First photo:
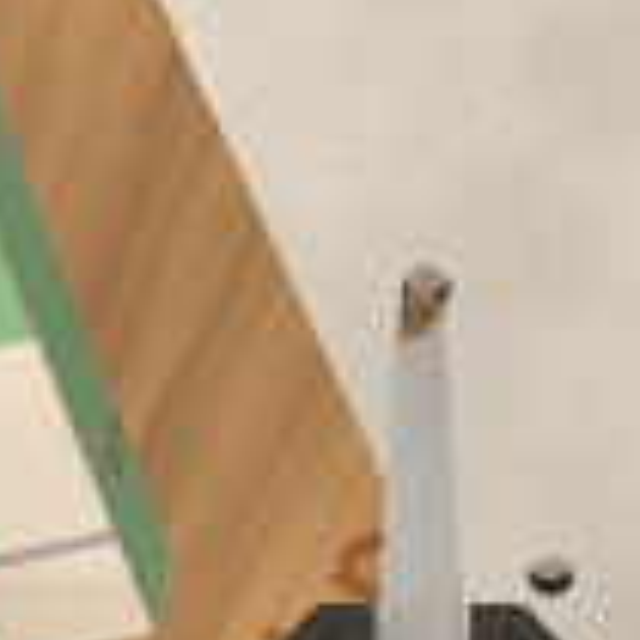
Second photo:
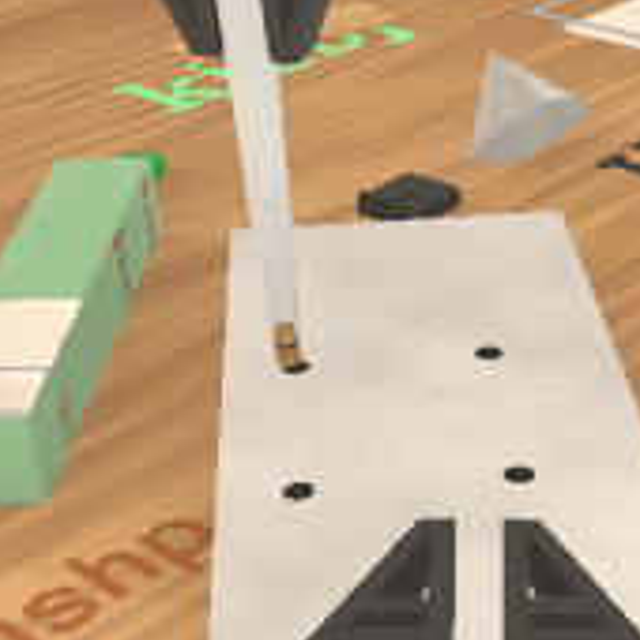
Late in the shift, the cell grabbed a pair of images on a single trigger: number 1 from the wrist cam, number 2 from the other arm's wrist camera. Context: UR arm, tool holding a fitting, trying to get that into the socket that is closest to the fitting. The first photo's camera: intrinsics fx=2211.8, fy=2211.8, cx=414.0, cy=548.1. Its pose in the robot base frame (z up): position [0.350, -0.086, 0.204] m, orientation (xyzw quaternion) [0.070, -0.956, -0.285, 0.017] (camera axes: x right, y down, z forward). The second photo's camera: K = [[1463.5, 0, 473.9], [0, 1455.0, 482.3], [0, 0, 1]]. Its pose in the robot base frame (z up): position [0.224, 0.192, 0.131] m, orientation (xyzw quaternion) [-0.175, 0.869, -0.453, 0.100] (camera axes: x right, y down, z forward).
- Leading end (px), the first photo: x=420, y=308
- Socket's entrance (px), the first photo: x=426, y=288
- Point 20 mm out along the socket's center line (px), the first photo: x=425, y=387
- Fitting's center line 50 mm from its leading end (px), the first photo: x=420, y=626
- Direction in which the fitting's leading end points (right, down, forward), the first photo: [0.00, -0.59, 0.80]
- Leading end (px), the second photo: x=288, y=359
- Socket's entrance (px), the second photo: x=295, y=366
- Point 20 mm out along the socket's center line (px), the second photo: x=284, y=258
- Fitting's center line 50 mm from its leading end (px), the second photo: x=252, y=70
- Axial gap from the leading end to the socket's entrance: 2 mm
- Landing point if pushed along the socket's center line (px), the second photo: x=289, y=369
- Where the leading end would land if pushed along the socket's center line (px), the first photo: x=420, y=299

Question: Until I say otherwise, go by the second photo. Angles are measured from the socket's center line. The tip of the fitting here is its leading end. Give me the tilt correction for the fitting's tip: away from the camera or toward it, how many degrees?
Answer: Toward the camera, 3°

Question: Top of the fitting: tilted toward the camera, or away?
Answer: Toward

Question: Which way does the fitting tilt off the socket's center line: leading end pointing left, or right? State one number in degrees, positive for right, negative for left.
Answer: +1

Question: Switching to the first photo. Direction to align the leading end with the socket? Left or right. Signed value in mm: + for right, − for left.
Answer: +1
